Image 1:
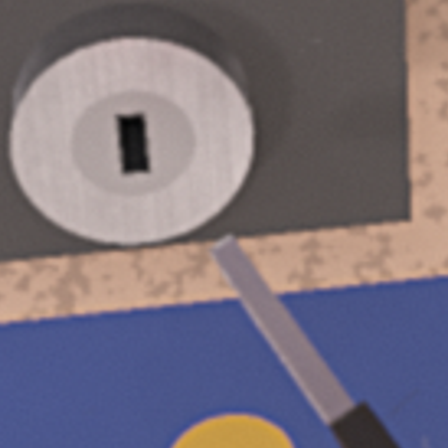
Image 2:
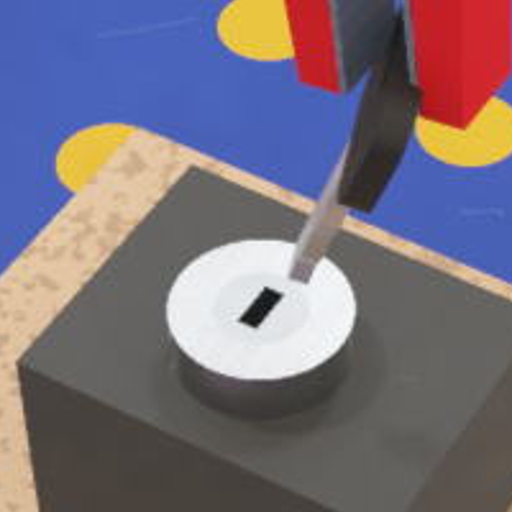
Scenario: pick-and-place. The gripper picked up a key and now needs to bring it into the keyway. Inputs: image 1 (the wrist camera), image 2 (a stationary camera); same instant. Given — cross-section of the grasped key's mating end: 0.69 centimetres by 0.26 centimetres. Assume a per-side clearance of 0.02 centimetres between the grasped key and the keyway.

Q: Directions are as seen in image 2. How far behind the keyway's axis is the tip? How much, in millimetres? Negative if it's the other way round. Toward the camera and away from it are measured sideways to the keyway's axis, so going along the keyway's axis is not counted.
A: -8.0
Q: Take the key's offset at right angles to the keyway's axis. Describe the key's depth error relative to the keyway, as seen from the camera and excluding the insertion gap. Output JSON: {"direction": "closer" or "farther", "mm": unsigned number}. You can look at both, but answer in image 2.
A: {"direction": "closer", "mm": 8.0}
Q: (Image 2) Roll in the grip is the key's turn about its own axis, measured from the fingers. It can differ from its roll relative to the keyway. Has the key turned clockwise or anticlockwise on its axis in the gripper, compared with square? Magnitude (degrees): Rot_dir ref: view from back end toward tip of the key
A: 18° anticlockwise
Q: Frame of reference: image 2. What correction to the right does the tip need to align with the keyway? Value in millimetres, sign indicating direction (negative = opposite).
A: -4.7
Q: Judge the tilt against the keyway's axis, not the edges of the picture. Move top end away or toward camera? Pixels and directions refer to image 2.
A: away
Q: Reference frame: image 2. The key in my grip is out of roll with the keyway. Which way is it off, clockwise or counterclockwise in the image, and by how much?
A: Counterclockwise, by 20°.
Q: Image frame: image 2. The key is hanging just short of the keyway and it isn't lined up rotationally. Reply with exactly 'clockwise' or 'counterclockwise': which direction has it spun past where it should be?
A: counterclockwise
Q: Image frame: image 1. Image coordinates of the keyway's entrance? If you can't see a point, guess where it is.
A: (133, 143)
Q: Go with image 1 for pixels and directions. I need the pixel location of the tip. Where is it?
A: (222, 248)
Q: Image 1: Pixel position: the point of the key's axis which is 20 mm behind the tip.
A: (308, 370)
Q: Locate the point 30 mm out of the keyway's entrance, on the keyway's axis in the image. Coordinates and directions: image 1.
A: (136, 311)
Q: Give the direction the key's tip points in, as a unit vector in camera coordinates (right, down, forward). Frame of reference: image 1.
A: [-0.52, -0.48, 0.71]
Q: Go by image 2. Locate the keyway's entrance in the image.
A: (261, 308)
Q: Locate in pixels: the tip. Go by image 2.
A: (297, 275)
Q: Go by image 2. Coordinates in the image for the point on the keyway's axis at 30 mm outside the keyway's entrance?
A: (256, 144)
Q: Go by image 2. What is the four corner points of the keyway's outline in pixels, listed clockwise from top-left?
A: (265, 286), (285, 294), (256, 330), (236, 321)
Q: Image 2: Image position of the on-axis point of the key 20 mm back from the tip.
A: (337, 201)
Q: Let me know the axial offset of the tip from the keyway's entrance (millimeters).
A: 14.9
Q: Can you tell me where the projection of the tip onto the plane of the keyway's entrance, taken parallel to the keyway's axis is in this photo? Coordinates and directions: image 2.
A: (298, 352)
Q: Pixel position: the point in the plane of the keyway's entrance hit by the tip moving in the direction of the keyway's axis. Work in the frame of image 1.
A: (215, 170)
